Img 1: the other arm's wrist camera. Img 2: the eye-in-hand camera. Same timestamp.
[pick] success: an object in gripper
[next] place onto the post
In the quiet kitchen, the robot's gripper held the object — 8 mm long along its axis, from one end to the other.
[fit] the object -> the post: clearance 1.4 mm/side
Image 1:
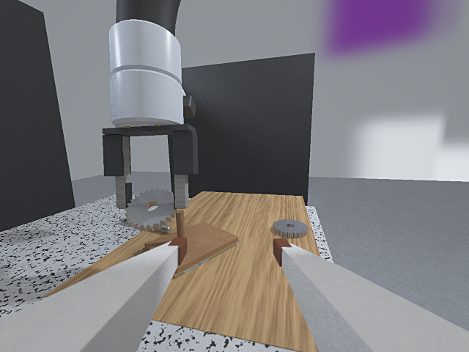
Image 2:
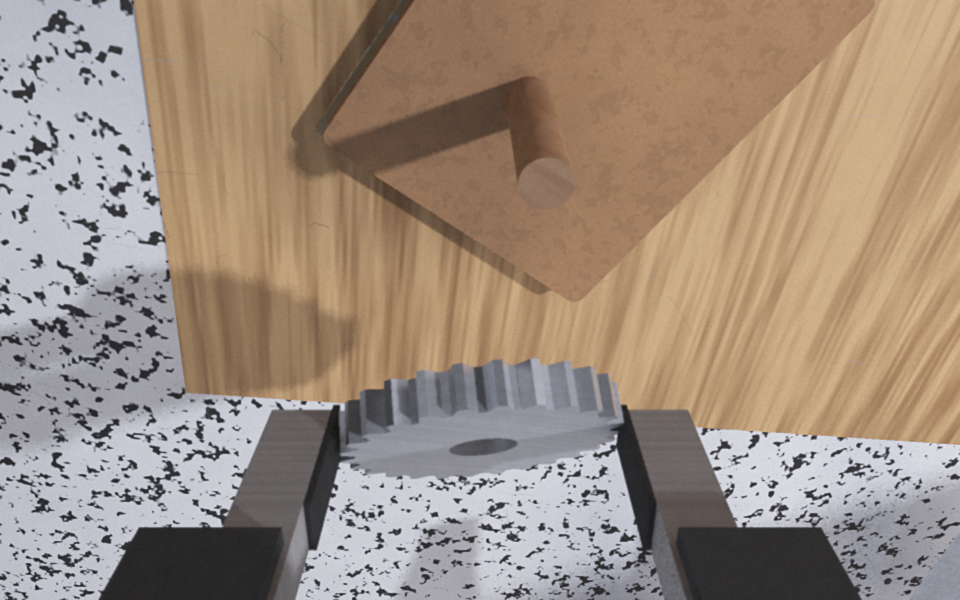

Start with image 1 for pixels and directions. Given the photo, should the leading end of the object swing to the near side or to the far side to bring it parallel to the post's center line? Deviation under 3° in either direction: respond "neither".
Near side
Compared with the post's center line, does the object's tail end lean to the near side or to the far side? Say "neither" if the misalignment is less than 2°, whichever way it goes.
Near side
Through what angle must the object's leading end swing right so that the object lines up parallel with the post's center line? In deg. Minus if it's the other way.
-9
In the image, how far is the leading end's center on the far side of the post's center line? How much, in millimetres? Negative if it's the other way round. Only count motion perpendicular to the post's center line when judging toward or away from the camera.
-31.6
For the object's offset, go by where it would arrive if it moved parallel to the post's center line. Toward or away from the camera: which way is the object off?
Toward the camera
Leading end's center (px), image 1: (153, 210)
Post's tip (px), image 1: (179, 211)
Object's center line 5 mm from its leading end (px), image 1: (152, 207)
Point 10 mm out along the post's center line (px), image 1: (179, 203)
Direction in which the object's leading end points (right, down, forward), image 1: [-0.01, 0.75, 0.67]
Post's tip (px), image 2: (546, 184)
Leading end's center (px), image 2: (478, 407)
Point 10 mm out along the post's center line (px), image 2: (552, 209)
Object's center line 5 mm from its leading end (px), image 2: (481, 431)
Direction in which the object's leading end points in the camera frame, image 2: [-0.11, -0.91, 0.40]
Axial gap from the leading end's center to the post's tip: 15.6 mm
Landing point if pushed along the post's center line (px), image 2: (477, 358)
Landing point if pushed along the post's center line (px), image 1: (154, 223)
